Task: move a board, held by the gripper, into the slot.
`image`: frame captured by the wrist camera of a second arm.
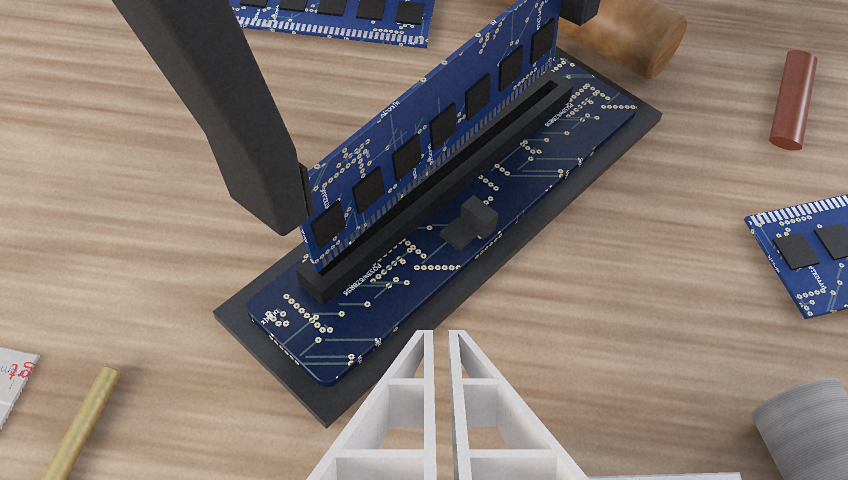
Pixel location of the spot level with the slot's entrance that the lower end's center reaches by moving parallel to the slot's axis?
(442, 170)

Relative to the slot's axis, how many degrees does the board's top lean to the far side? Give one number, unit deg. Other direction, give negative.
-1.7

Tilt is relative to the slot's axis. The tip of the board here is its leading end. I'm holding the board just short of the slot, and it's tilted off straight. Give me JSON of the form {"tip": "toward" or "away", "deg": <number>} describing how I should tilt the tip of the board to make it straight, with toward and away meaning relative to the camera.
{"tip": "toward", "deg": 1.7}

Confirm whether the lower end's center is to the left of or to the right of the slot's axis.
left

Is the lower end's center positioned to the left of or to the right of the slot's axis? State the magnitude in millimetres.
1 mm left

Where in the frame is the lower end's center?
(443, 159)

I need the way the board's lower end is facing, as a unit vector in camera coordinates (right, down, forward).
[0.06, 0.55, 0.84]

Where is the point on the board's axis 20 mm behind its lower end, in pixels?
(440, 111)

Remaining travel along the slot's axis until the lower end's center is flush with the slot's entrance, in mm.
5 mm

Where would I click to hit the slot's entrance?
(447, 168)

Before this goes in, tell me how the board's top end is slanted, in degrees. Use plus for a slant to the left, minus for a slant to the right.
+5.4°

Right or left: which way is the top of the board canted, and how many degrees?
Left, 5.4 degrees

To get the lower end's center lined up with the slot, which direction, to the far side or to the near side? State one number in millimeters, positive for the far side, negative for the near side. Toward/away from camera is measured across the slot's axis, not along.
1

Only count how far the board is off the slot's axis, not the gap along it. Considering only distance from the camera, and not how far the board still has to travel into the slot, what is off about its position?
It is too close to the camera
